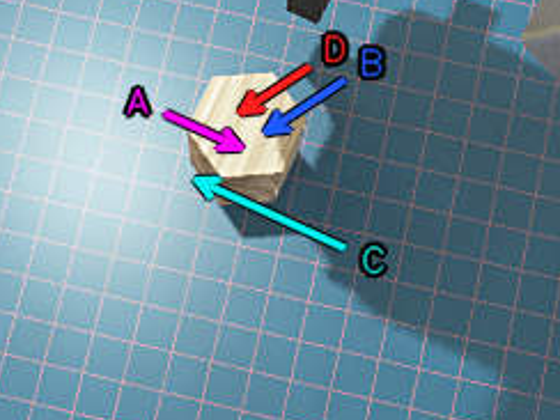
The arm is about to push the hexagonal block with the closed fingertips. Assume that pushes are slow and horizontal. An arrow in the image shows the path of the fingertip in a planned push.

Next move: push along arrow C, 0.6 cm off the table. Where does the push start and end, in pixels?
From (342, 247) to (197, 180)

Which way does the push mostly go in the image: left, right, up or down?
left

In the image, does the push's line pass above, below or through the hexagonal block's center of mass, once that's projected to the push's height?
Below it

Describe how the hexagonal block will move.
It slides, and turns clockwise by about 55° (seen from above).
